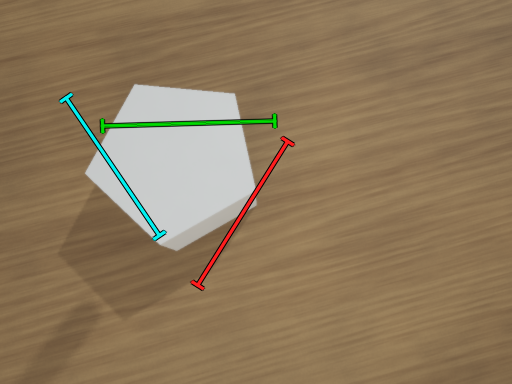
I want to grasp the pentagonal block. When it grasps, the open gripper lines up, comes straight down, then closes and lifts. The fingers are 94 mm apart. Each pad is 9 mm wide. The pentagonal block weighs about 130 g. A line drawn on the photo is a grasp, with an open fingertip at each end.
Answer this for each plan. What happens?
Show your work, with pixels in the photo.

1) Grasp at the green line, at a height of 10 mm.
Open fingertips: [102, 125] and [274, 121]
Way in: clear.
The fingers overlap it by 27 mm from their tips.
Width at the pads: 56 mm
Once gripped, the pads press on it about 20° from head-on.
Weight: about 130 g
Center of mass: [181, 166], 28 mm horizontally from the middle of where it's gripped
The pads can hold that.
Answer: It's held firmly, and lifts cleanly.
